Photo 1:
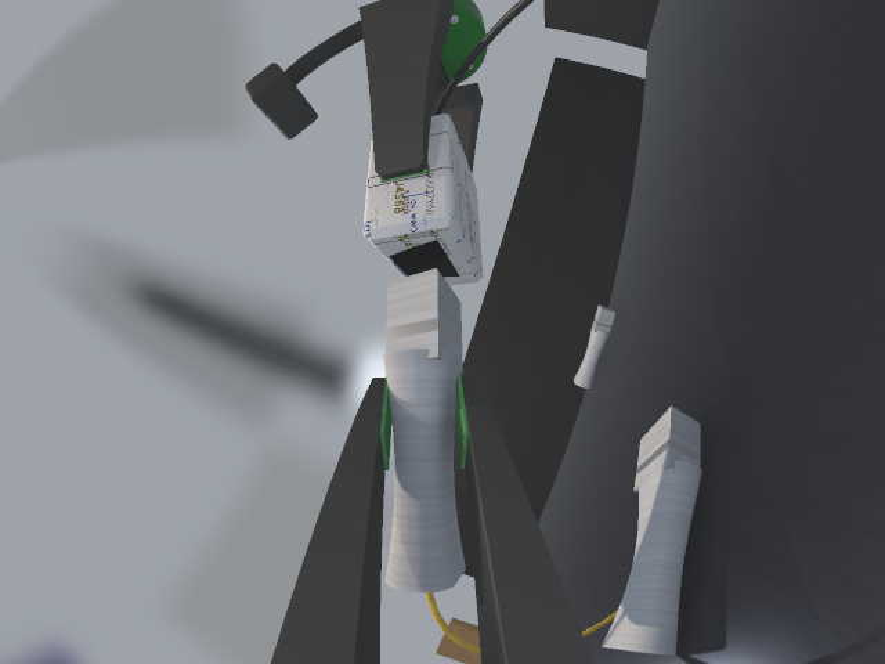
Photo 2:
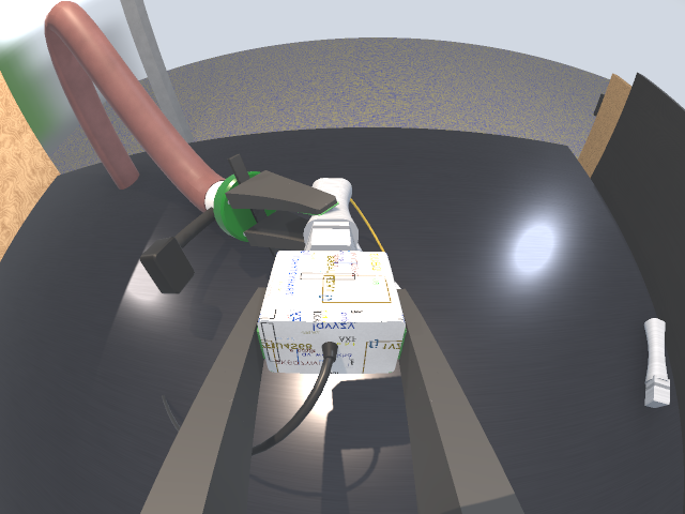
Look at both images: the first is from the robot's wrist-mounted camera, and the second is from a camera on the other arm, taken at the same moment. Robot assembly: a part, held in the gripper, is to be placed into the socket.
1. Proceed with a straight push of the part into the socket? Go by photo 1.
Yes. It's lined up and straight, so guide it straight in.
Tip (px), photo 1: (424, 288)
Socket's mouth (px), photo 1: (423, 263)
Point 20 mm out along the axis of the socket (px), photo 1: (424, 315)
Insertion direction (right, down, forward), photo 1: [-0.02, -0.97, 0.26]
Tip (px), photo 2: (330, 260)
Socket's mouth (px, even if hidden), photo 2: (330, 271)
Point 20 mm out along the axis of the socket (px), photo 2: (331, 250)
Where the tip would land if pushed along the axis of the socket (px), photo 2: (330, 271)
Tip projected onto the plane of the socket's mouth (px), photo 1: (423, 263)
